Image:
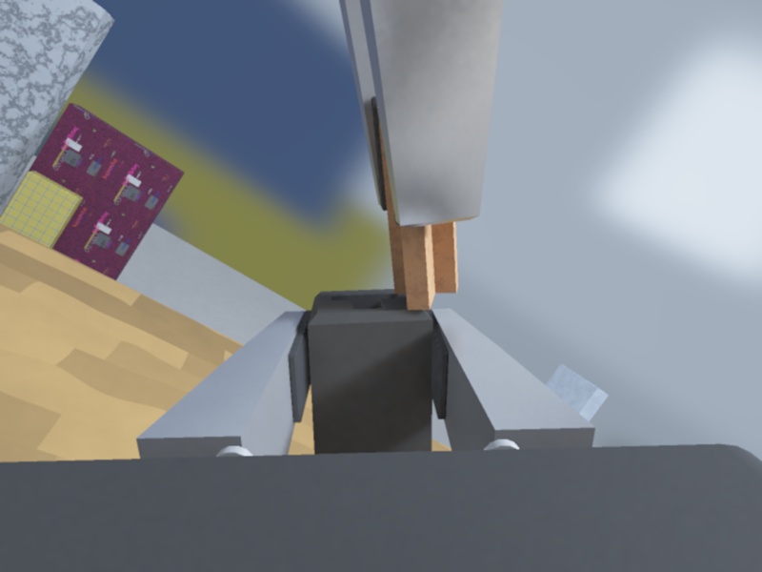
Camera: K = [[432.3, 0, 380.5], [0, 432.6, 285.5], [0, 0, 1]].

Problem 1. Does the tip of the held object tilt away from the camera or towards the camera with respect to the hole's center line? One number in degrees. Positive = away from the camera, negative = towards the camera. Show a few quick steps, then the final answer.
Tip at x=423, y=297
10 mm back along its center line: x=420, y=260
If it were straight, that would be at x=423, y=259
The difference has a component of 0.9 px towards the camera
At about 0.58 px/mm, that's 0.9 / 0.58 = 1.6 mm
Its rear end leans asin(1.6 / 10) = 9° that way, so its tip points away from the camera
Final answer: 9
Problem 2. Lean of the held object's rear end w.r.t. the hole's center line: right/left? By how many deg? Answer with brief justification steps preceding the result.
Tip at x=423, y=297
10 mm back along its center line: x=420, y=260
If it were straight, that would be at x=423, y=259
The difference has a component of 3.0 px left
At about 3.9 px/mm, that's 3.0 / 3.9 = 0.8 mm
Its rear end leans asin(0.8 / 10) = 5° that way, so its tip points right
Final answer: 5 deg left
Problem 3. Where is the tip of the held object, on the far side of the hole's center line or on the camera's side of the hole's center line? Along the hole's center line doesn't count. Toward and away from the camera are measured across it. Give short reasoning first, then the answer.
Tip at x=423, y=297, hole at x=366, y=300
Gap along the axis ≈ 1.6 mm
Pushed straight in, it lands at x=423, y=303
Its miss has a component of 3.4 px towards the camera
Scale that way ≈ 0.85 px/mm
Offset = 3.4 / 0.85 = 4.0 mm
Final answer: Camera's side
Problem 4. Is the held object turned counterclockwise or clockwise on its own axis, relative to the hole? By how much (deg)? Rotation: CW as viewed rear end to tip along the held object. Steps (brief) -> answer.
Across its tip, its midline runs from x=392, y=297 to x=455, y=297
Matched to the hole, that would run from x=392, y=301 to x=454, y=293
So it's rolled about 20° clockwise
Final answer: 20 deg clockwise
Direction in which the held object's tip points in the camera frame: [0.10, 0.94, 0.33]
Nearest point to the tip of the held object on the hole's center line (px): x=365, y=294
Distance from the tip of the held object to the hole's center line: 15.9 mm
